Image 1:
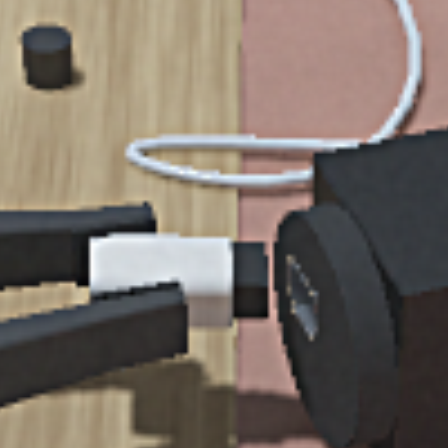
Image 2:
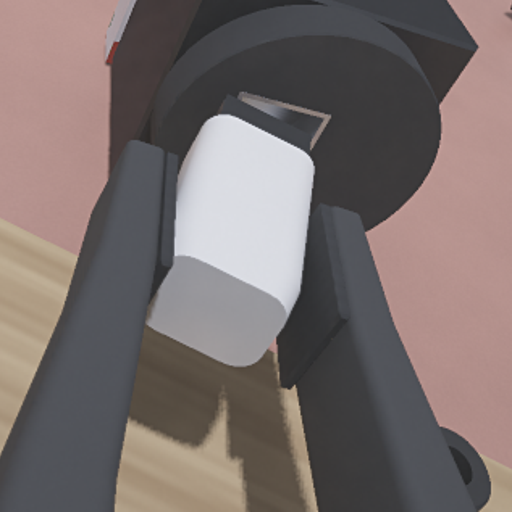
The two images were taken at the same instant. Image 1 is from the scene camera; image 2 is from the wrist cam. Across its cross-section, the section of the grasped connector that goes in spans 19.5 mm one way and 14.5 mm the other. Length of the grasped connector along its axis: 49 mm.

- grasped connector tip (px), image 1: (267, 283)
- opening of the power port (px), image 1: (302, 300)
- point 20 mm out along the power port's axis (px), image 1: (235, 314)
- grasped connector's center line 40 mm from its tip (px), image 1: (124, 282)
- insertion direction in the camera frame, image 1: [0.92, -0.26, 0.28]
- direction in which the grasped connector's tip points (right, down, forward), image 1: [0.99, -0.01, 0.10]
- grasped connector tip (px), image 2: (254, 139)
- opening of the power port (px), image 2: (270, 132)
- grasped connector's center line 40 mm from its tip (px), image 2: (221, 271)
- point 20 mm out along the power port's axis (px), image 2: (286, 197)
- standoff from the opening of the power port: 8.1 mm
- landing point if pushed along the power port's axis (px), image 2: (249, 115)
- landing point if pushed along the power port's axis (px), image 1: (294, 278)
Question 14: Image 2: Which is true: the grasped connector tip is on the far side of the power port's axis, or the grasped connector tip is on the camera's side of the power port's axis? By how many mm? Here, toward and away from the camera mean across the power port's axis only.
camera's side, 6.2 mm
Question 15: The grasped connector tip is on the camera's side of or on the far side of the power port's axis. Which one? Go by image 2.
camera's side
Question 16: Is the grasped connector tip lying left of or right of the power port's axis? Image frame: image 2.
left
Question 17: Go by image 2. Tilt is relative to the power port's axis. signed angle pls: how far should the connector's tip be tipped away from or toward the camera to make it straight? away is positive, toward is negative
-11°
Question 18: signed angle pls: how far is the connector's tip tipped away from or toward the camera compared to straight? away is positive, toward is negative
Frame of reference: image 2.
+11°
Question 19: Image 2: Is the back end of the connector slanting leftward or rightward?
It slants leftward.
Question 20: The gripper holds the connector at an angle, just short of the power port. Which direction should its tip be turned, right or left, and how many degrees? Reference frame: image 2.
Left, 14 degrees
